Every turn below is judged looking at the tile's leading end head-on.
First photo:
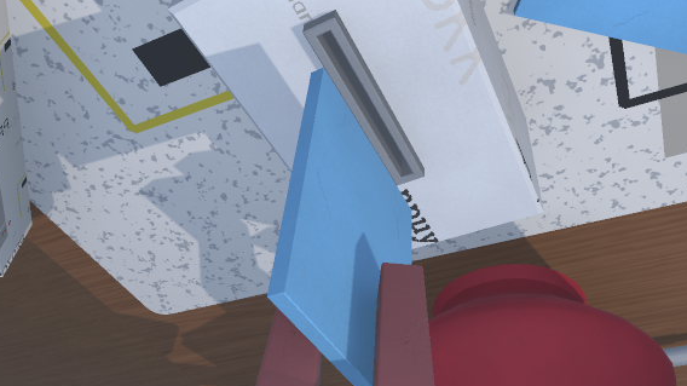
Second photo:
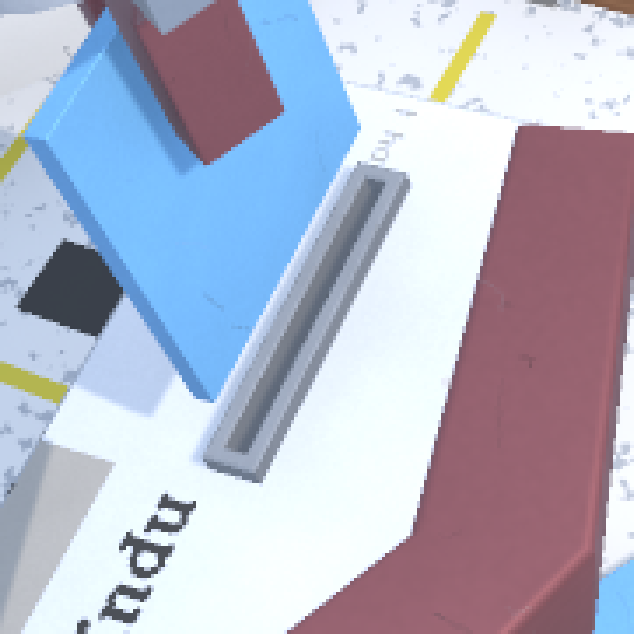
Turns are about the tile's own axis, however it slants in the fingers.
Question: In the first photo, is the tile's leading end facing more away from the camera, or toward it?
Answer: Away
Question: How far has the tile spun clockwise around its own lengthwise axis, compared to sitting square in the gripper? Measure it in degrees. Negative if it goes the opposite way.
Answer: 30
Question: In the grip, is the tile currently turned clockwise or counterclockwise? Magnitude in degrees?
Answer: 30° clockwise
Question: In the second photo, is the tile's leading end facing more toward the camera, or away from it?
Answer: Away
